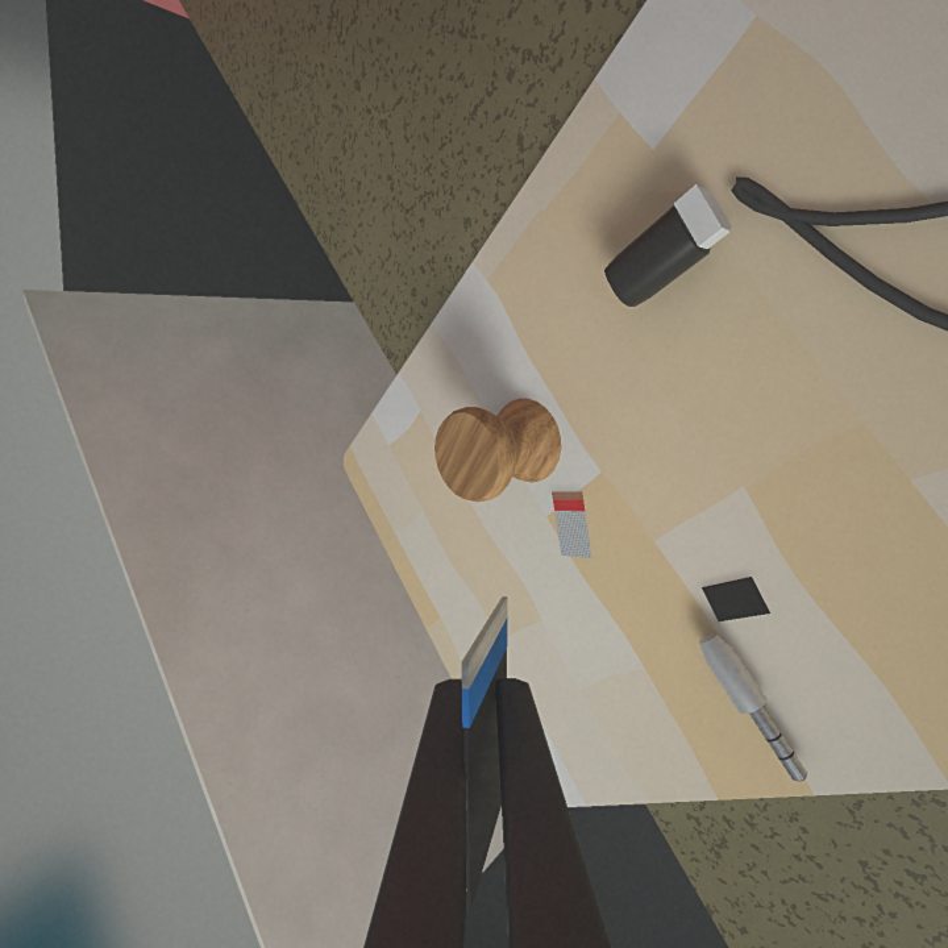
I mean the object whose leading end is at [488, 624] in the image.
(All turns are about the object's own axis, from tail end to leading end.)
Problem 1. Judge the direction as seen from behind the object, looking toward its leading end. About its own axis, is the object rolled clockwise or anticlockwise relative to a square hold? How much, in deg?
16 degrees anticlockwise
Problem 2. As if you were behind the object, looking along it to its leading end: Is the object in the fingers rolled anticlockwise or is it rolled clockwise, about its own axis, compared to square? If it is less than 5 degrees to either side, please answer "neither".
Anticlockwise
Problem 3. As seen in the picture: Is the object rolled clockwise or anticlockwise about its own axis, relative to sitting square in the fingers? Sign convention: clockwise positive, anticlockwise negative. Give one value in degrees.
+16
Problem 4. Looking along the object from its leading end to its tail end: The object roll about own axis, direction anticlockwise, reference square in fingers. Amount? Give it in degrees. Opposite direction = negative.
-16
